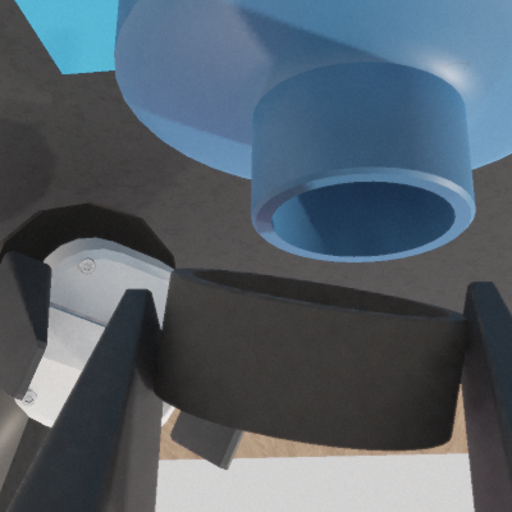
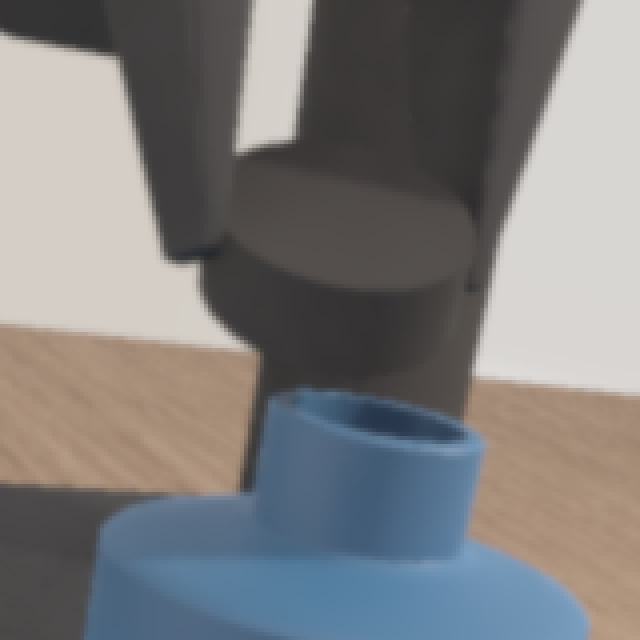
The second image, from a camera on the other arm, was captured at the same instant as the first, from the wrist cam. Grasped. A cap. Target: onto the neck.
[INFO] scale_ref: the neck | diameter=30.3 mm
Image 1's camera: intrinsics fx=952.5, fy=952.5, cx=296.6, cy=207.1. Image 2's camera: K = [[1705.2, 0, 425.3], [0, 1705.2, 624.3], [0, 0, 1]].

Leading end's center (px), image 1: [320, 292]
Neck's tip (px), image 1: [362, 222]
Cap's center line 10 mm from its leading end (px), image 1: [307, 375]
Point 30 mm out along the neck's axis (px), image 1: [372, 446]
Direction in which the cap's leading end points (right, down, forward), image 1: [0.16, -0.99, 0.01]
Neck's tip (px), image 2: [379, 418]
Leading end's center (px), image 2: [326, 298]
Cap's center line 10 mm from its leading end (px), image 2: [339, 236]
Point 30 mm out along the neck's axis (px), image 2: [422, 197]
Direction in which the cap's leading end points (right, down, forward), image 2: [-0.21, 0.70, 0.68]
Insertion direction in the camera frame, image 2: [-0.20, 0.94, 0.29]
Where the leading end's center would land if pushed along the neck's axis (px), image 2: [308, 395]
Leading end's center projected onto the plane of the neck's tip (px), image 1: [317, 189]
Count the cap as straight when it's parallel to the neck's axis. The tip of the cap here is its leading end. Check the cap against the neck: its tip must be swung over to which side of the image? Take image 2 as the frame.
Right
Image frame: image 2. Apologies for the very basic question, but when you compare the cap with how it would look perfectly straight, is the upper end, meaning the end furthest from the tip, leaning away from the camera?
No
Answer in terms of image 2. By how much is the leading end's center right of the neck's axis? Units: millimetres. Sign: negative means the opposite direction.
-10
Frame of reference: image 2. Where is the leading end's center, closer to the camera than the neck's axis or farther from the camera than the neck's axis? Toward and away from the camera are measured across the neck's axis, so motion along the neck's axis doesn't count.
Farther
